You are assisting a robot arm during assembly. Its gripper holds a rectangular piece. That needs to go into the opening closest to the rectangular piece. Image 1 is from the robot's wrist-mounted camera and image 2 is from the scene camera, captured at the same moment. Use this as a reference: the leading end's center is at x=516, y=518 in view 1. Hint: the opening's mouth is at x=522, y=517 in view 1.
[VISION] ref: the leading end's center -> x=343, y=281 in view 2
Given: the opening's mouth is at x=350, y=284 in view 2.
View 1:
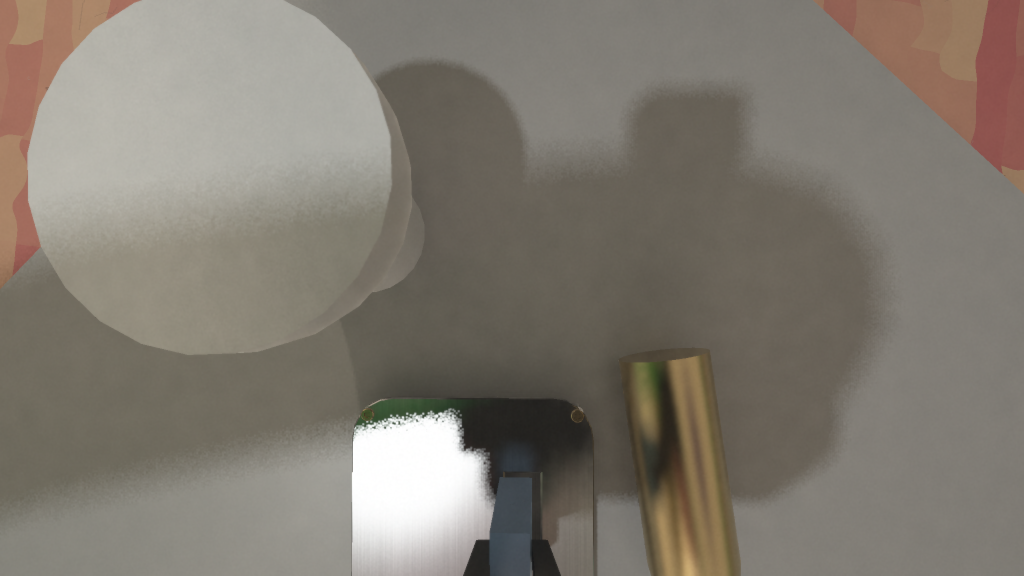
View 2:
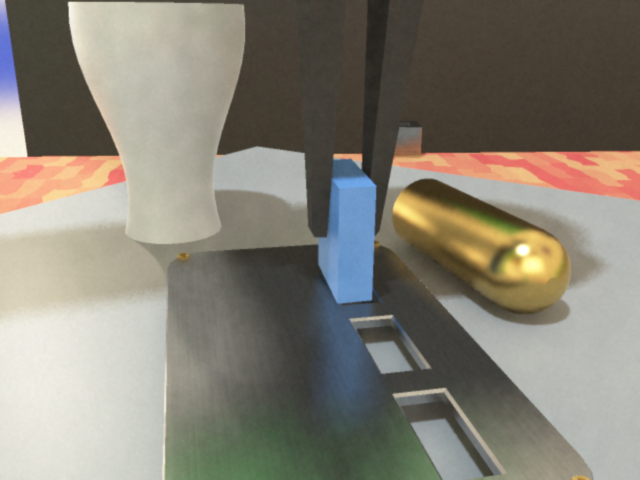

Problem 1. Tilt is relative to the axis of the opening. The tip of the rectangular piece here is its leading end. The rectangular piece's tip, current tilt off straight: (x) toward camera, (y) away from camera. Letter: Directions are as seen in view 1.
x

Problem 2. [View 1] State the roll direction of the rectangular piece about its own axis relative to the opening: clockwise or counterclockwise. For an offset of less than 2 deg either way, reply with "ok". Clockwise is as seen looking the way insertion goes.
ok
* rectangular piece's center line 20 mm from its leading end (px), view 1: x=512, y=551
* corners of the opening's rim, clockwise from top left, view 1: x=505, y=473, x=540, y=473, x=540, y=561, x=505, y=561
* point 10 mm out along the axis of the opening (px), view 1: x=522, y=530
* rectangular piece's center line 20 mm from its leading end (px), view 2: x=344, y=223
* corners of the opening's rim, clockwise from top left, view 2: x=322, y=268, x=356, y=266, x=380, y=301, x=343, y=304
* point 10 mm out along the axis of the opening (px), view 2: x=350, y=255
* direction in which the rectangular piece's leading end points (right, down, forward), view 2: [0.00, 0.92, 0.40]
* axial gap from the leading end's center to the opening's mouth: 1.2 mm
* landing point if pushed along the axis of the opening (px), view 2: x=343, y=284
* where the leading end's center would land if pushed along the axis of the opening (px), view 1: x=516, y=517

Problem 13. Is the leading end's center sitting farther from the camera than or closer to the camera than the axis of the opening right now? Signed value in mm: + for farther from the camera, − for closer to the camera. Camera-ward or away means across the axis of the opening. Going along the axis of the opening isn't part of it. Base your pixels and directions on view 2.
-0.6
